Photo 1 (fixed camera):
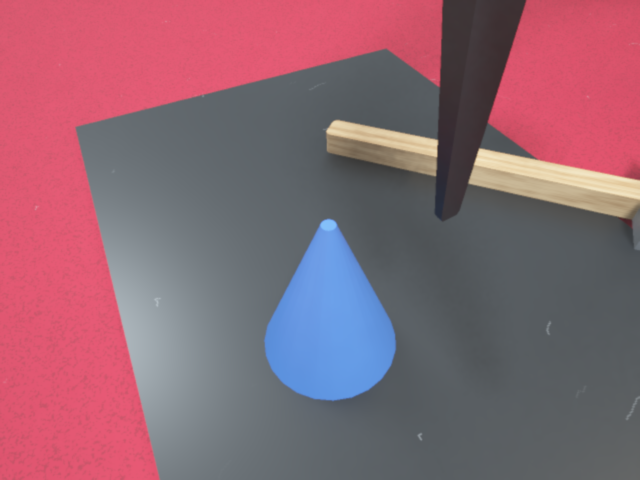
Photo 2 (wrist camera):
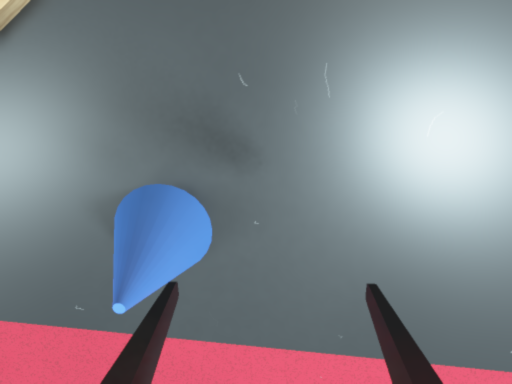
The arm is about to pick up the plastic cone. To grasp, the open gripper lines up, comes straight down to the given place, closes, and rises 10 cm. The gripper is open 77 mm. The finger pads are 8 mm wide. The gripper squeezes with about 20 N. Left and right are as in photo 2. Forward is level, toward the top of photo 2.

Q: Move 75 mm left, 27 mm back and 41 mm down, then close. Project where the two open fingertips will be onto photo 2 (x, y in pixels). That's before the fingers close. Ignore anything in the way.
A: (64, 279) and (203, 280)

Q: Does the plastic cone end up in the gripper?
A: Yes

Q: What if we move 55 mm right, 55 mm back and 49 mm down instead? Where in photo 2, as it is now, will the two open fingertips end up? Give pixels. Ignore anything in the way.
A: (298, 316) and (433, 318)

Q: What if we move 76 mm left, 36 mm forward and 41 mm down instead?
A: (35, 170) and (193, 170)

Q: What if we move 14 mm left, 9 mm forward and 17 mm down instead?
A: (155, 247) and (327, 249)

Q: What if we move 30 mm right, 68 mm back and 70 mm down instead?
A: (255, 309) and (375, 311)
